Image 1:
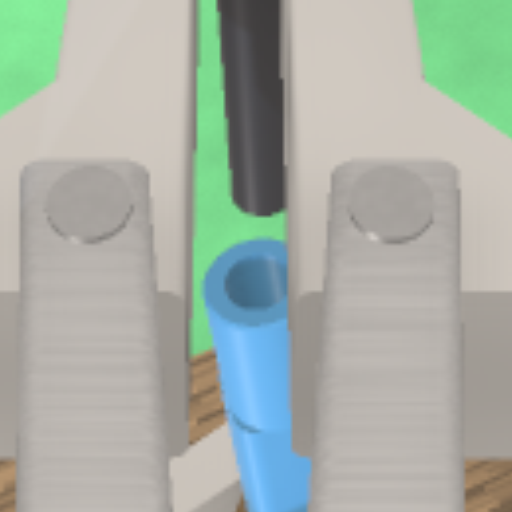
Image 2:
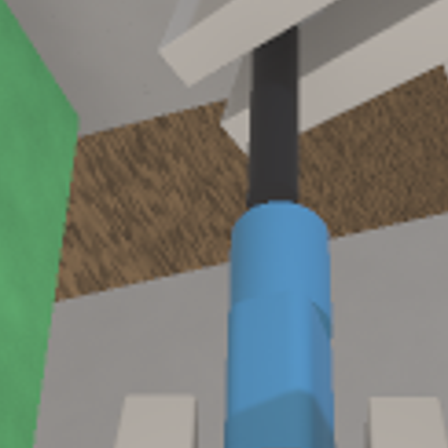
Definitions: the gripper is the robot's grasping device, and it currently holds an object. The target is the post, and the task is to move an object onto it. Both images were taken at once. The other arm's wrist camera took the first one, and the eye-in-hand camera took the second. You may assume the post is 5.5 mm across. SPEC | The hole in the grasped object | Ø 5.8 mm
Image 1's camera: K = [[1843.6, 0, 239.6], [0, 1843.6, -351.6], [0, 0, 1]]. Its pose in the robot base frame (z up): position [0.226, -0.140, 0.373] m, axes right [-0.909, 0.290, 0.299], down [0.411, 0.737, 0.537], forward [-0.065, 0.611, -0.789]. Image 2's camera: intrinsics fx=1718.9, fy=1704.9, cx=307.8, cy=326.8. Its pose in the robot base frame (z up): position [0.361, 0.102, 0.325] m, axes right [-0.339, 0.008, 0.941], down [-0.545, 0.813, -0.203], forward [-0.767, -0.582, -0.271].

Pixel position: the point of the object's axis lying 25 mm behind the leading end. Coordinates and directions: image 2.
[280, 418]

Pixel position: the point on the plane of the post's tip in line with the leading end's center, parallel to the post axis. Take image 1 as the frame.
[253, 206]

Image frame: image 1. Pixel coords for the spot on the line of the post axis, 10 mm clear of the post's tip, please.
[269, 276]

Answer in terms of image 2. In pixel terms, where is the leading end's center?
[279, 238]

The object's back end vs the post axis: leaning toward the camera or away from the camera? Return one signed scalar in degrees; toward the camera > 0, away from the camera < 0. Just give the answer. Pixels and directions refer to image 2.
-5

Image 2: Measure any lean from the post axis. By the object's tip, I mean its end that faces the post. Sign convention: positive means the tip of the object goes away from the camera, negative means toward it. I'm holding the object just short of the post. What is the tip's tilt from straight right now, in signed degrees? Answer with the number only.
-5

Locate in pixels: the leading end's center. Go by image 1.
[258, 281]

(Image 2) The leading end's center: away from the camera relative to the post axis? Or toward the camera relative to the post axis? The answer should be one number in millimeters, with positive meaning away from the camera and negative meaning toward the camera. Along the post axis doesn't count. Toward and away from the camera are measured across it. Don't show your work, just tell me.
-1.7

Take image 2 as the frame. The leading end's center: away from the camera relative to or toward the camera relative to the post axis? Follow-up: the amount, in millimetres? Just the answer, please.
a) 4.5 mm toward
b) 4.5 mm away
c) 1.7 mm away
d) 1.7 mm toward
d

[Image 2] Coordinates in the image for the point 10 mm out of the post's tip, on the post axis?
[272, 258]

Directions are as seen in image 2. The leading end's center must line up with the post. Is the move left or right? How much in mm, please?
Left, 0.7 mm

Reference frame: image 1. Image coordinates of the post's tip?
[263, 191]

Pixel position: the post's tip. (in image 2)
[273, 204]

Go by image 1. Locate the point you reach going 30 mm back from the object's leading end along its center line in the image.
[298, 491]

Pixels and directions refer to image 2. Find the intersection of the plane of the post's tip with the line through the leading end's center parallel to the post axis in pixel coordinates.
[280, 190]

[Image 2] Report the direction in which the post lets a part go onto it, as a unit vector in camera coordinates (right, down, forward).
[-0.01, -0.60, 0.80]

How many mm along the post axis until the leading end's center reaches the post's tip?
8.9 mm

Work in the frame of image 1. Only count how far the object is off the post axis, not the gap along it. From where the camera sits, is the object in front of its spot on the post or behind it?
in front
